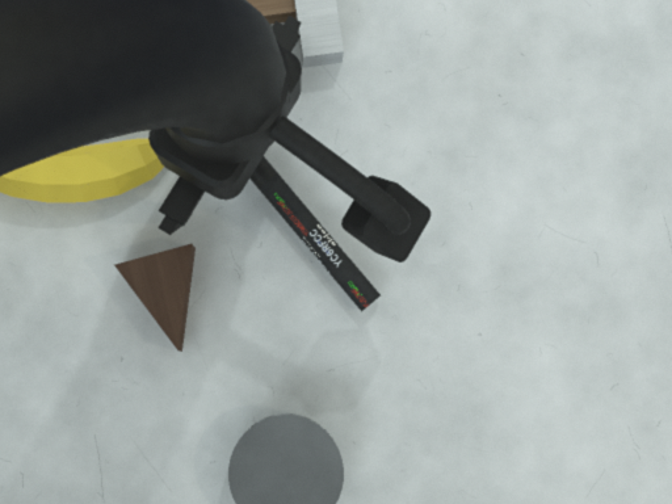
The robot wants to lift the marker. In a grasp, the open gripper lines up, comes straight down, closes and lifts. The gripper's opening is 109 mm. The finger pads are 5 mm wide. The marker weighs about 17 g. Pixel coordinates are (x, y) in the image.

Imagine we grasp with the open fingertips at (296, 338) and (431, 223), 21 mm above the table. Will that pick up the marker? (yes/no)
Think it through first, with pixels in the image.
Way in: clear.
Between the pads: nothing. They close 4 mm short of it.
Answer: no
